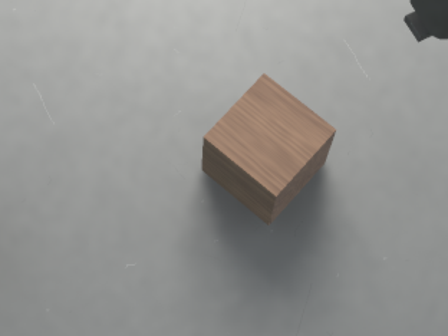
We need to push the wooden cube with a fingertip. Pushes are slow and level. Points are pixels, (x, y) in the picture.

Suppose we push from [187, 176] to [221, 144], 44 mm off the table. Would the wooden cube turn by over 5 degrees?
Yes.
